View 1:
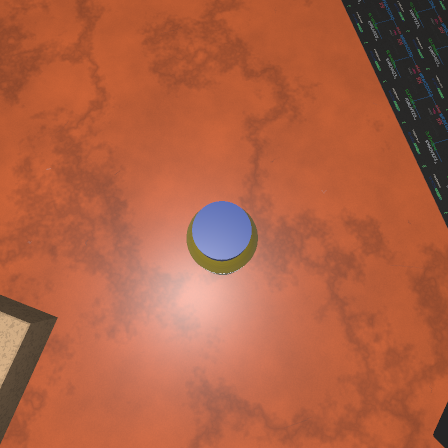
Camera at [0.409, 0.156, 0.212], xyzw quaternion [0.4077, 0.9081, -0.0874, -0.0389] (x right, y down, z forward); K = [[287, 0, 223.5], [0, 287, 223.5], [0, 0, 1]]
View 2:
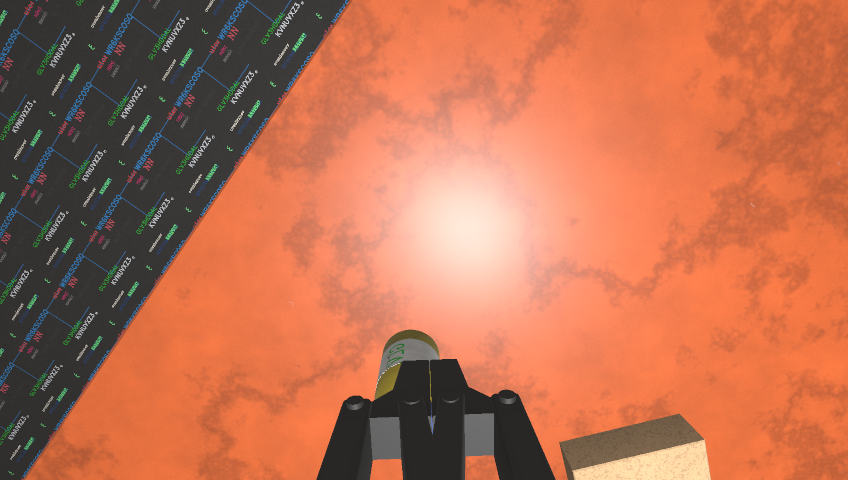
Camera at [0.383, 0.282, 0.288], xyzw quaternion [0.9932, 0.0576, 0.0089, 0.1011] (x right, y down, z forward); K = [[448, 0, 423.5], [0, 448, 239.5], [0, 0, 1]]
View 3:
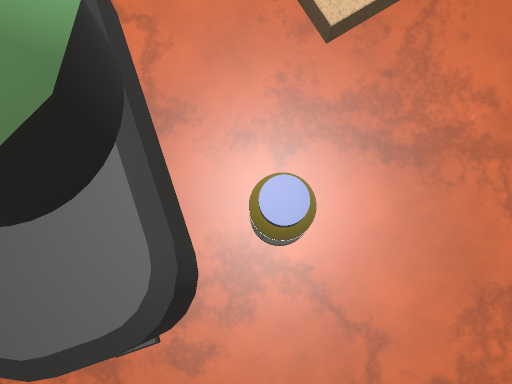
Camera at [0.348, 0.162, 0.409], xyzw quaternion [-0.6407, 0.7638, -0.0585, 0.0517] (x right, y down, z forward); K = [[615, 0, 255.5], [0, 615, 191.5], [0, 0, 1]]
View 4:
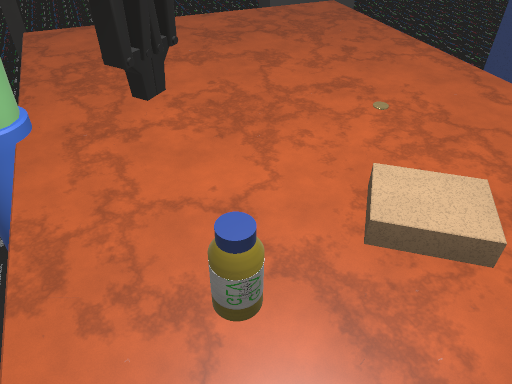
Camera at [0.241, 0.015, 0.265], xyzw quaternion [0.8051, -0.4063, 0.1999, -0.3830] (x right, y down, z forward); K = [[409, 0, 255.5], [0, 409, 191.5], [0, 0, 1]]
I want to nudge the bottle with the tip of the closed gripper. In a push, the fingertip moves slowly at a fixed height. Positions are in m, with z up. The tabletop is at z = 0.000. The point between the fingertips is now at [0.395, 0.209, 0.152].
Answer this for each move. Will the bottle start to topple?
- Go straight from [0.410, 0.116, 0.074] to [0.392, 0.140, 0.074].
Yes
